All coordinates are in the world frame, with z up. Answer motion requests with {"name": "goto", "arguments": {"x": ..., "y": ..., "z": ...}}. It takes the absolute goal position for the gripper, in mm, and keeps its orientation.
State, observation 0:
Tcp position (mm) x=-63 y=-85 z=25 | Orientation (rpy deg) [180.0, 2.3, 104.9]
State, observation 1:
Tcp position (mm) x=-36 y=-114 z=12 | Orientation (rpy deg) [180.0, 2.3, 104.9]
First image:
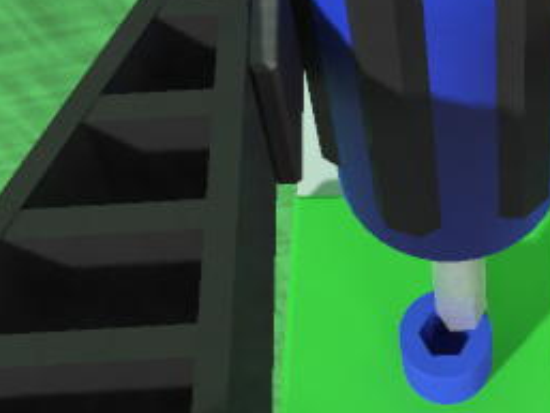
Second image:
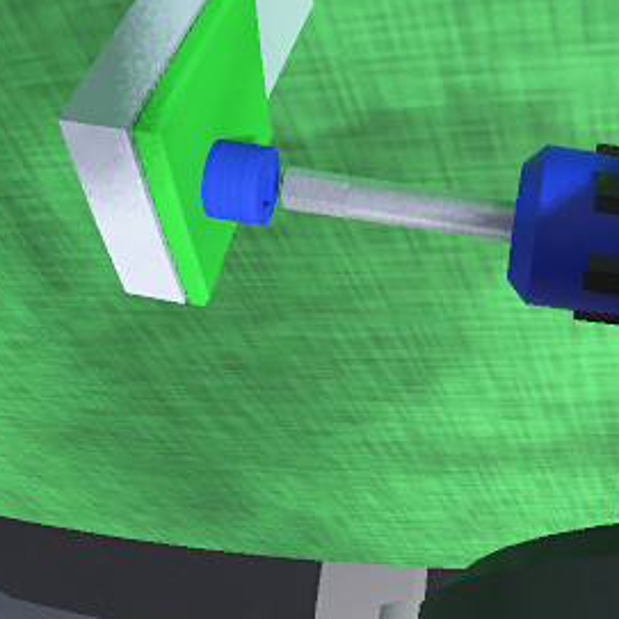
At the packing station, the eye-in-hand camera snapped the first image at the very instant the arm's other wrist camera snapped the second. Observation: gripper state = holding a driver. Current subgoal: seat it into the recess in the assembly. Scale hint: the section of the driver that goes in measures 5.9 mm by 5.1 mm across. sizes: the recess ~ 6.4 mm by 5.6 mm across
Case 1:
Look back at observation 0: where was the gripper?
x=-63 y=-85 z=25

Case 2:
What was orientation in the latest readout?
[180.0, 2.3, 104.9]
